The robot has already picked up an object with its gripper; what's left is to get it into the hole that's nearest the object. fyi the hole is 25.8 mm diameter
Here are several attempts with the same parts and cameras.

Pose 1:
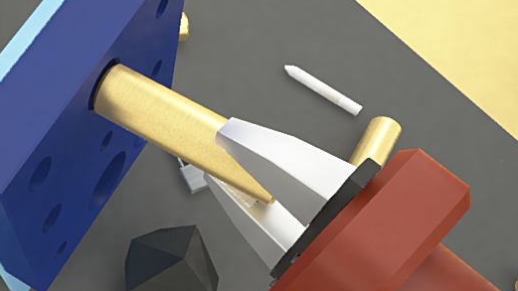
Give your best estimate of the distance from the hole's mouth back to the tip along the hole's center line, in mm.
0.5 mm

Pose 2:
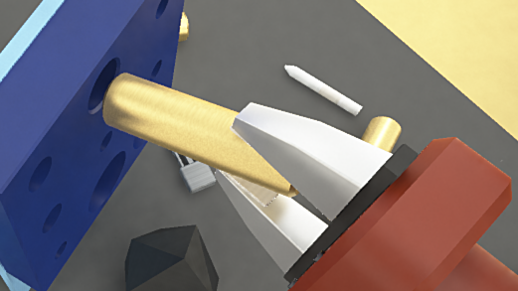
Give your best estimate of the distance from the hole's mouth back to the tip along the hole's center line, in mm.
7.4 mm

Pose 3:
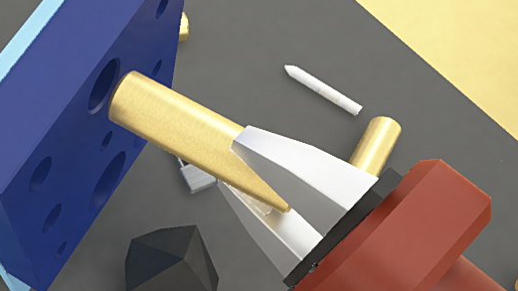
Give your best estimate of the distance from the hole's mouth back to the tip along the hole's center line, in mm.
8.0 mm
